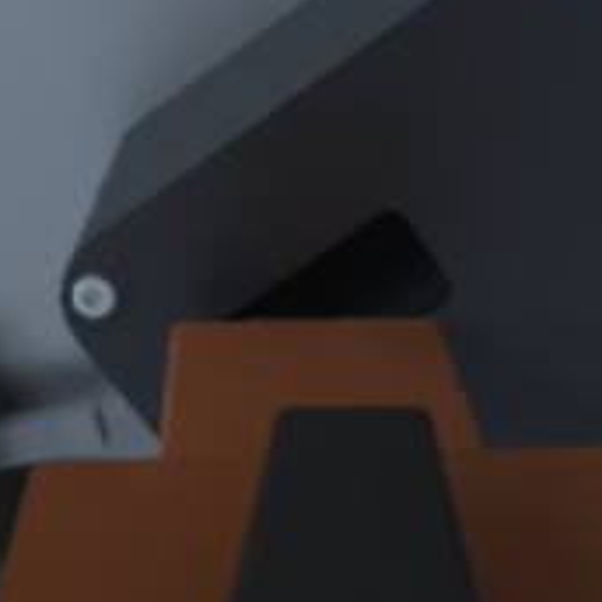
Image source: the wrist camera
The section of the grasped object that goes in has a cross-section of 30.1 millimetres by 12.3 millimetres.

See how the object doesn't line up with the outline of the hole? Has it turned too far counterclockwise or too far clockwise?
clockwise

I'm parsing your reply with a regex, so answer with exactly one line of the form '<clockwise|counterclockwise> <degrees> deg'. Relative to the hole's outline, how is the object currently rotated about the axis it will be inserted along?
clockwise 35 deg

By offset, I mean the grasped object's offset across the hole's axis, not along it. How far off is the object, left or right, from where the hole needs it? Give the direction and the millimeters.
1.1 mm left

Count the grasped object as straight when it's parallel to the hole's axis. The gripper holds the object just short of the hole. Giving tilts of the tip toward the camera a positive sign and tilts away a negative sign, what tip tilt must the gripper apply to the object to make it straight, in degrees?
+4°

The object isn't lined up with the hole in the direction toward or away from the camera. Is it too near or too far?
Too far

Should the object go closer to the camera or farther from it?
Closer
